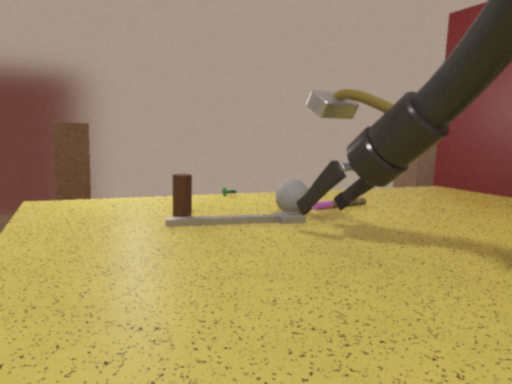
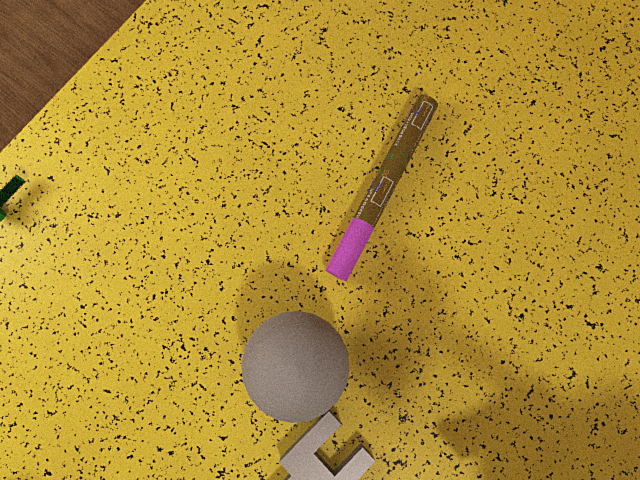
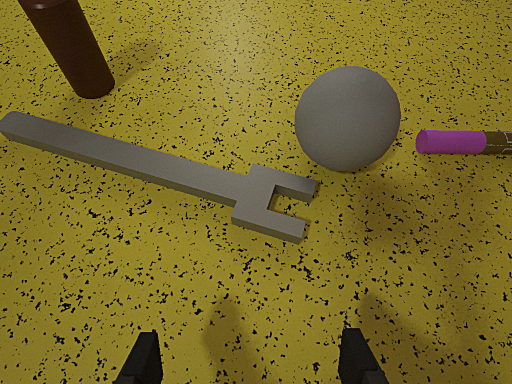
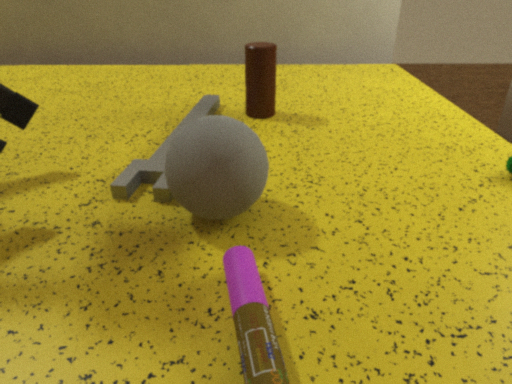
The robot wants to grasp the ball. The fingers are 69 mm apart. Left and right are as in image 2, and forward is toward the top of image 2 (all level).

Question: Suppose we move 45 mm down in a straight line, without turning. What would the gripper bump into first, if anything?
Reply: The table
